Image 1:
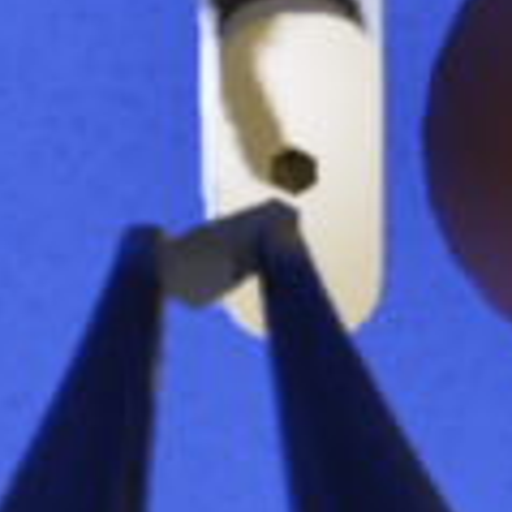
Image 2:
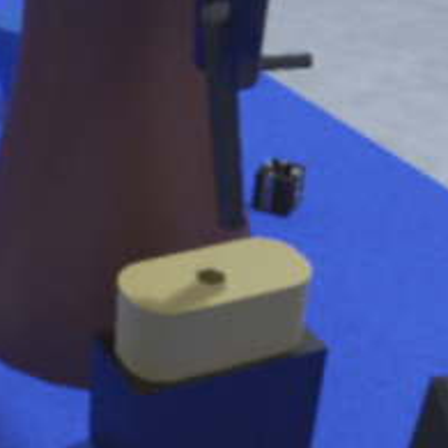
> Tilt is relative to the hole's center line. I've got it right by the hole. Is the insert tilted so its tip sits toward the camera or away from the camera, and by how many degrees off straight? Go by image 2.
Tip away from the camera, 15.4°

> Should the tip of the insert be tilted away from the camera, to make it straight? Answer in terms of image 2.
No

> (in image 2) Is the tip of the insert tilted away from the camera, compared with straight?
Yes

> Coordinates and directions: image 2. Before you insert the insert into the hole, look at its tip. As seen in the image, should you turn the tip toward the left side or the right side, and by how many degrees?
The left side, 7.1 degrees

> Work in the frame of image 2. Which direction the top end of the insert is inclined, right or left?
It is inclined to the left.

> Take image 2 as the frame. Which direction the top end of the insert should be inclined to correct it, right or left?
It should be inclined to the right.

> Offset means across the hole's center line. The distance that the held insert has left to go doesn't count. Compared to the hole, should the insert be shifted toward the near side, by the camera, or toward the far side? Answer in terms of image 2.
Toward the far side, 1.7 mm.

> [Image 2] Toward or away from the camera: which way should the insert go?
Away from the camera

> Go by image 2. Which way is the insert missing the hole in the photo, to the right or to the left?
It's missing it to the right.

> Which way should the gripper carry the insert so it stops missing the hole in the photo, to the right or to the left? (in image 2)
It should carry it to the left.

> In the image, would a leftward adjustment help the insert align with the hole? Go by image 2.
Yes
